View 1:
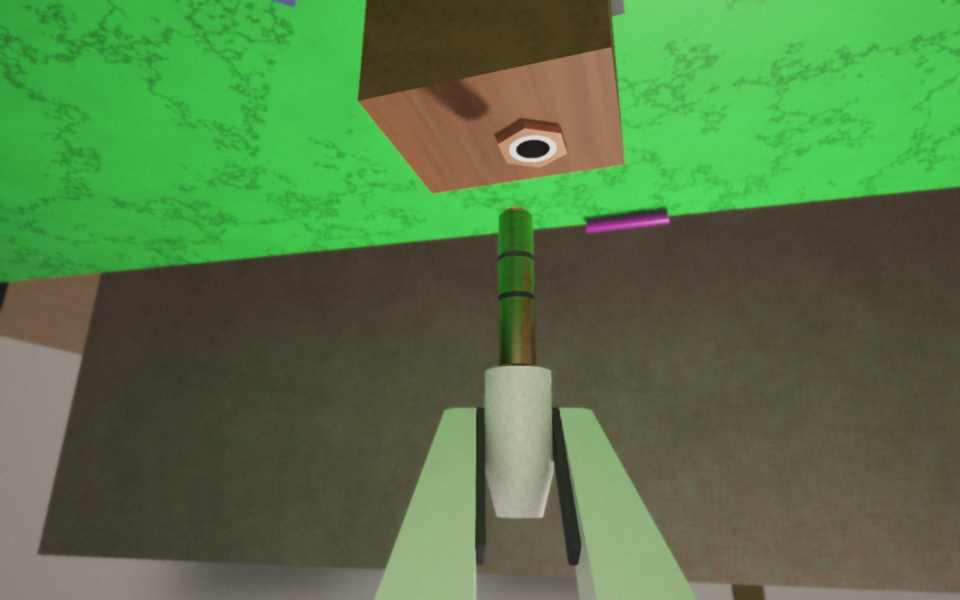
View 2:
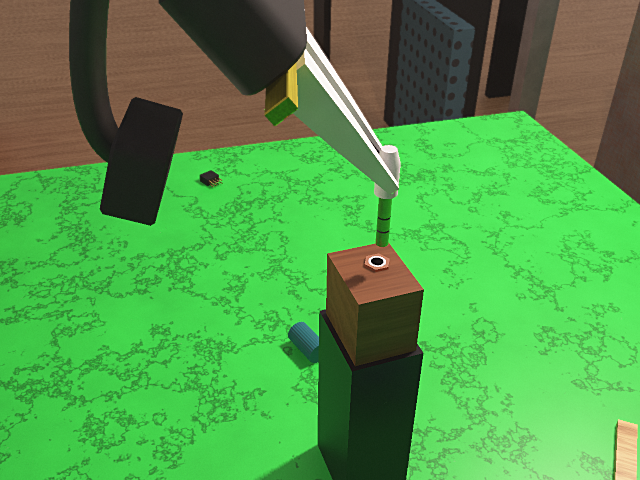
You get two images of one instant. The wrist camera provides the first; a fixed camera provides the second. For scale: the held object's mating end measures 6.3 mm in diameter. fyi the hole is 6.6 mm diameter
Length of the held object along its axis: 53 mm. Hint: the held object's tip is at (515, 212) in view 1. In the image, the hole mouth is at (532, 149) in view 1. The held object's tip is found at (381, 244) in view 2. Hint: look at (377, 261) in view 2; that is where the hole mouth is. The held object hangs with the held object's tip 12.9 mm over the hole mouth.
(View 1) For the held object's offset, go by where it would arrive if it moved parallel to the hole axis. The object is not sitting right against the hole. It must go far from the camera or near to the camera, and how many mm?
Near to the camera, by 0.8 mm.
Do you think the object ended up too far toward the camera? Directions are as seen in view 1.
No
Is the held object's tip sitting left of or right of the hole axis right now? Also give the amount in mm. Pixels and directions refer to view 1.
left, 3.6 mm
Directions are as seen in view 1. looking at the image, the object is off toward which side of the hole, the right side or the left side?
the left side
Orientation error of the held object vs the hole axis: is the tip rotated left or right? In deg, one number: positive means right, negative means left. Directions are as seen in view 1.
0
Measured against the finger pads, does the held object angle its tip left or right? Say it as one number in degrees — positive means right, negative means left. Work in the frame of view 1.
0
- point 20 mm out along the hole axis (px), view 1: (535, 245)
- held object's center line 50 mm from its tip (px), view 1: (519, 497)
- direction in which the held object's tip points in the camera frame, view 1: [0.01, -0.95, 0.31]
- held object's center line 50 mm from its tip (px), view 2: (388, 154)
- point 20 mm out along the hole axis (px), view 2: (379, 228)
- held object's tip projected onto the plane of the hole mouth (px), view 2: (380, 265)
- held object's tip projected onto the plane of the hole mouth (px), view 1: (514, 152)
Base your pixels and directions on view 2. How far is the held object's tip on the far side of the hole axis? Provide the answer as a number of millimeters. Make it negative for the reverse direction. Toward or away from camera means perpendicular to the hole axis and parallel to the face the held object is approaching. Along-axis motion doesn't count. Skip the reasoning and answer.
-3.3
